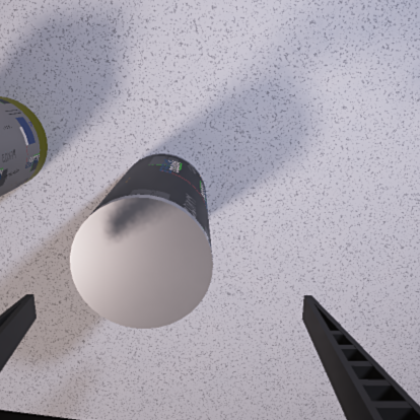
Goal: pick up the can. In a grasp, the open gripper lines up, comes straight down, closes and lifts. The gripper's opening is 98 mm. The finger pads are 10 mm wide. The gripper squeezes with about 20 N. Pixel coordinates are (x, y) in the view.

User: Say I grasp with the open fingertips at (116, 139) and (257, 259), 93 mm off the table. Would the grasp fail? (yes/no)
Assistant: yes
